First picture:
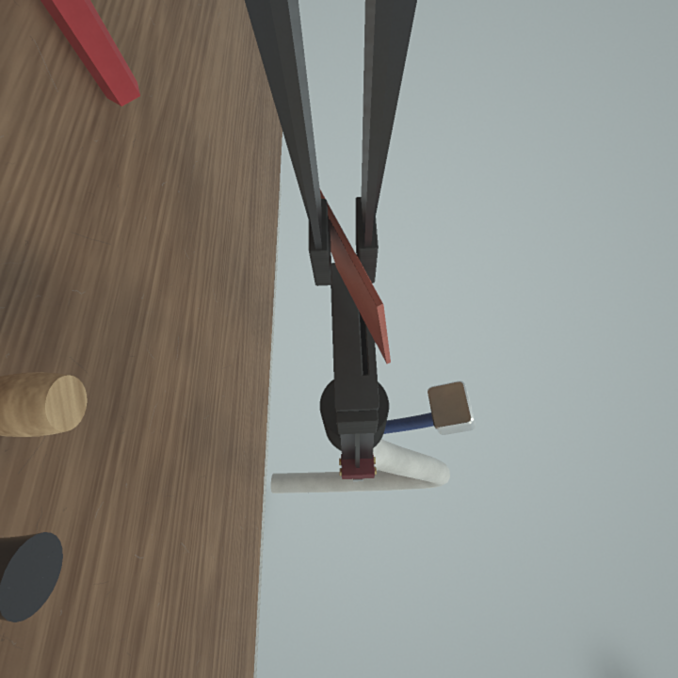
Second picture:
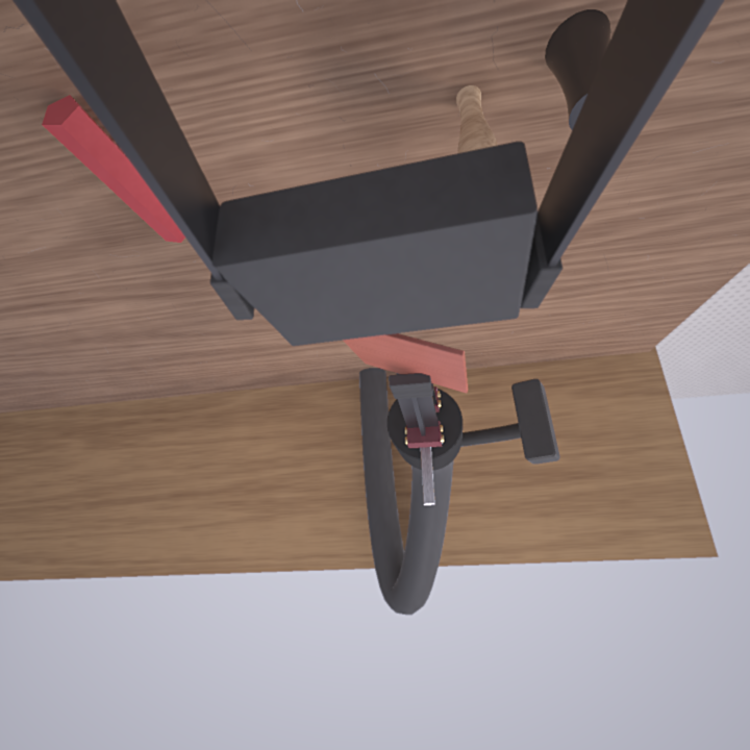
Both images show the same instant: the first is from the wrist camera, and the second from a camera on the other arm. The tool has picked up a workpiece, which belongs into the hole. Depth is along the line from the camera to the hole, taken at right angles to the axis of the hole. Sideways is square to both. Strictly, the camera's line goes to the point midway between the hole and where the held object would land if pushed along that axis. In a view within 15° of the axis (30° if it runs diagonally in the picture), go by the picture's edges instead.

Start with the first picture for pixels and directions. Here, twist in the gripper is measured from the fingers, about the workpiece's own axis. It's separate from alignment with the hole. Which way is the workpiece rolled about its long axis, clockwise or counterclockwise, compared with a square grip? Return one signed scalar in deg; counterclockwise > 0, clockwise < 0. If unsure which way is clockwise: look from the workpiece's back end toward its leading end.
22
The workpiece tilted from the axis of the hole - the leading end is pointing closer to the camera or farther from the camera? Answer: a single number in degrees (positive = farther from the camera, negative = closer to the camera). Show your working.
Leading end at (362, 312)
50 mm back along its center line: (350, 270)
If it were straight, that would be at (364, 269)
The difference has a component of 1.8 px closer to the camera
At about 2.08 px/mm, that's 1.8 / 2.08 = 0.9 mm
Its back end leans asin(0.9 / 50) = 1° that way, so its leading end points farther from the camera
=> 1
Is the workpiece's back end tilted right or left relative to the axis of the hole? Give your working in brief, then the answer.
Leading end at (362, 312)
50 mm back along its center line: (350, 270)
If it were straight, that would be at (364, 269)
The difference has a component of 14.0 px left
At about 2.32 px/mm, that's 14.0 / 2.32 = 6.0 mm
Its back end leans asin(6.0 / 50) = 7° that way, so its leading end points right
=> Left
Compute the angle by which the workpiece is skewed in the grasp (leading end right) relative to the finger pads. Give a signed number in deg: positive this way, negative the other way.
7
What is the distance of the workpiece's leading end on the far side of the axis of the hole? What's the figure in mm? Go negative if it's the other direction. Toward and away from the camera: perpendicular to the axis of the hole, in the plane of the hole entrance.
-0.7
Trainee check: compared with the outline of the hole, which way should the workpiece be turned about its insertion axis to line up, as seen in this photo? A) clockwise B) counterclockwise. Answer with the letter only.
A
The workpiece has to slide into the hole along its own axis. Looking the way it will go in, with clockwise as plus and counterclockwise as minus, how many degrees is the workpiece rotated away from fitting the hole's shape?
-22°
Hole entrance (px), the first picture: (362, 319)
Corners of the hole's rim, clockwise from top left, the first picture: (356, 270), (361, 269), (368, 374), (363, 374)
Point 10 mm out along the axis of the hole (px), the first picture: (362, 313)
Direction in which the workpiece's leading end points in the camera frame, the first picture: [0.16, 0.30, 0.94]
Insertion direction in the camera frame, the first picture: [0.04, 0.31, 0.95]
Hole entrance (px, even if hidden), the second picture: (381, 320)
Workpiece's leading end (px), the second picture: (389, 333)
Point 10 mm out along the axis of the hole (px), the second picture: (386, 331)
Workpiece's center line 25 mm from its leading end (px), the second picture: (399, 350)
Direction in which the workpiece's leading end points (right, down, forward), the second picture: [-0.23, -0.23, -0.95]
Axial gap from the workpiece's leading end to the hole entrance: 12.7 mm
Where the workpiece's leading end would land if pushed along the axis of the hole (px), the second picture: (383, 320)
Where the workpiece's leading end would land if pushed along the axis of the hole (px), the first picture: (361, 320)
